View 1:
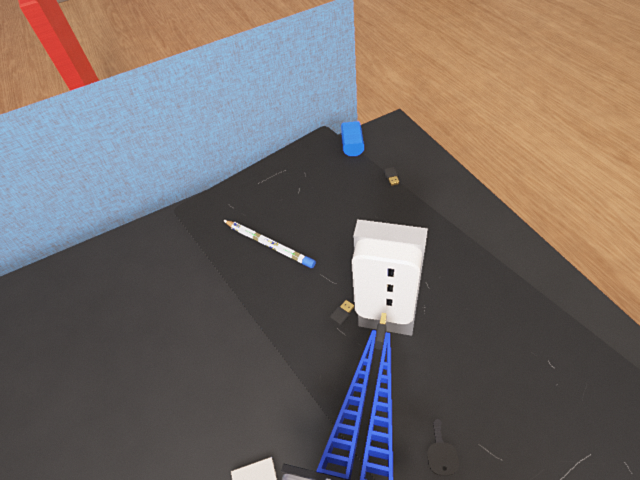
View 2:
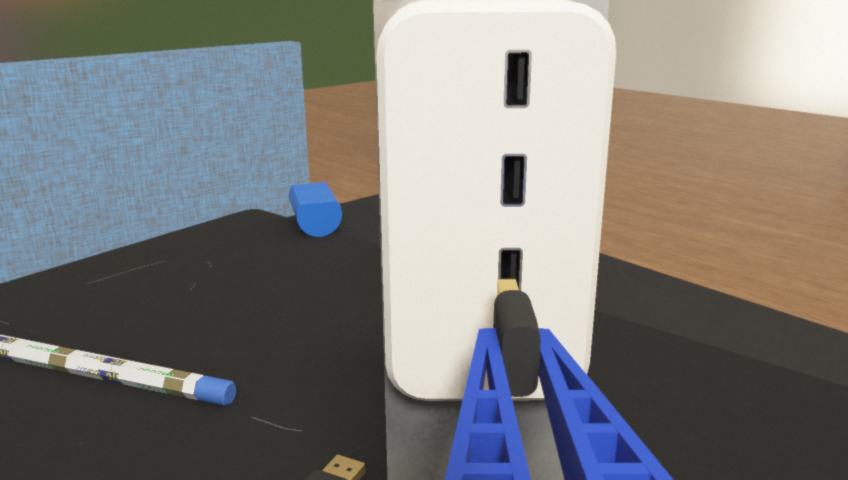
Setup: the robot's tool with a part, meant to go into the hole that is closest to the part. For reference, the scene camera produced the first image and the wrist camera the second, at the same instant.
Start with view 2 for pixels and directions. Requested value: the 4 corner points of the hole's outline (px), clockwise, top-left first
[501, 249], [520, 249], [518, 293], [499, 293]
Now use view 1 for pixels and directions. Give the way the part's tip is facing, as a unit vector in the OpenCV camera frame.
[0.23, -0.78, 0.58]
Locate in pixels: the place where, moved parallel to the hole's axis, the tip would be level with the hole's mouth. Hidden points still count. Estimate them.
[386, 302]
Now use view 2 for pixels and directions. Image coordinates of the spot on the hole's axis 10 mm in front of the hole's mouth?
[514, 287]
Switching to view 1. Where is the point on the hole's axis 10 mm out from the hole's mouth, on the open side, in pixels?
[387, 311]
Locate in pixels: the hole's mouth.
[389, 302]
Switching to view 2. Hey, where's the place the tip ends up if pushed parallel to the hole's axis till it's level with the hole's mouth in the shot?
[499, 278]
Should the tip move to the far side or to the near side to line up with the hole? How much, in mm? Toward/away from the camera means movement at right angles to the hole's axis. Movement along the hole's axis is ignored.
near side, 1.1 mm
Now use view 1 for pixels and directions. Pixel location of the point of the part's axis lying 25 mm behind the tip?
[379, 340]
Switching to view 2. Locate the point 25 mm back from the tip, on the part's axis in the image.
[518, 352]
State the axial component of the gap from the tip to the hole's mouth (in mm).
13.9 mm
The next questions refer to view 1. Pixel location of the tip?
[384, 315]
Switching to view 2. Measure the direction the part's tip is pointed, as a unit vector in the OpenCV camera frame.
[0.00, -0.35, 0.94]
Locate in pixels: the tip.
[505, 301]
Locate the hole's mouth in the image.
[510, 272]
